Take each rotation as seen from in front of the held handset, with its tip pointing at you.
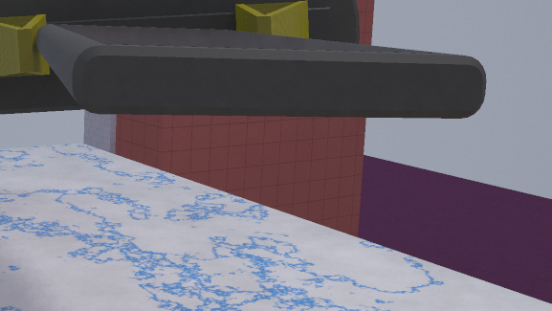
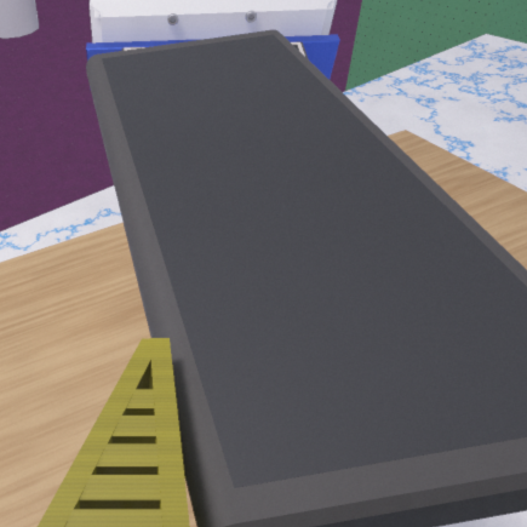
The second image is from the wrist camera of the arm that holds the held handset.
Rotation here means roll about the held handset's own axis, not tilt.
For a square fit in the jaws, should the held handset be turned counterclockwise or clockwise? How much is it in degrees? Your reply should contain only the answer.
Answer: 5° counterclockwise
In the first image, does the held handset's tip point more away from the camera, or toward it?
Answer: Toward
